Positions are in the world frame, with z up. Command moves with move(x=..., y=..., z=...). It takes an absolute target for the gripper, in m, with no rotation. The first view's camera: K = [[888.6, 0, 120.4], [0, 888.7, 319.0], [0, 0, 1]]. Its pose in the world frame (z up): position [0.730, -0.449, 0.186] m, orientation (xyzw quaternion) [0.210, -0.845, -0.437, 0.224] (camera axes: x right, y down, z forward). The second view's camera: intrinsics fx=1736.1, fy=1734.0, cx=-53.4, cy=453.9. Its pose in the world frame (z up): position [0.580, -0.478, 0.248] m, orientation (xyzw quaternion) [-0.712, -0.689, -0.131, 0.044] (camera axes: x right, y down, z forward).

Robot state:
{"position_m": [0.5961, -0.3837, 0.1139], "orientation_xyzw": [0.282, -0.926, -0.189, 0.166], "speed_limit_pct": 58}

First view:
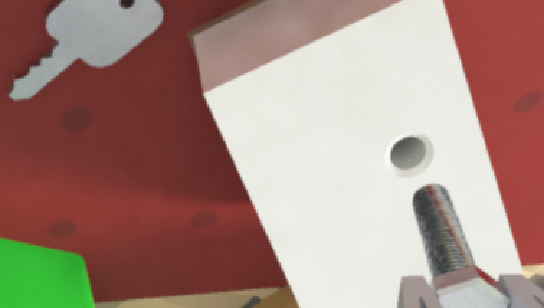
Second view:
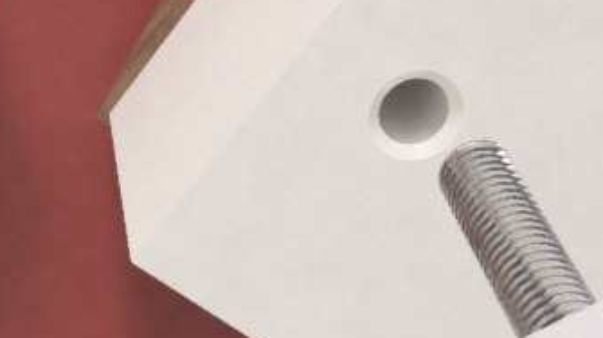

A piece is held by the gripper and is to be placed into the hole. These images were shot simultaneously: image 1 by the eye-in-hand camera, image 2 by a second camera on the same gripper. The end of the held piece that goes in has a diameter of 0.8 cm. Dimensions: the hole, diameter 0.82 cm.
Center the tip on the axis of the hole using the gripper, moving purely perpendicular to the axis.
move(x=0.5972, y=-0.3855, z=0.1129)
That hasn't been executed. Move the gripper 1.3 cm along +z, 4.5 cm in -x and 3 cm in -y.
move(x=0.5511, y=-0.4137, z=0.1269)
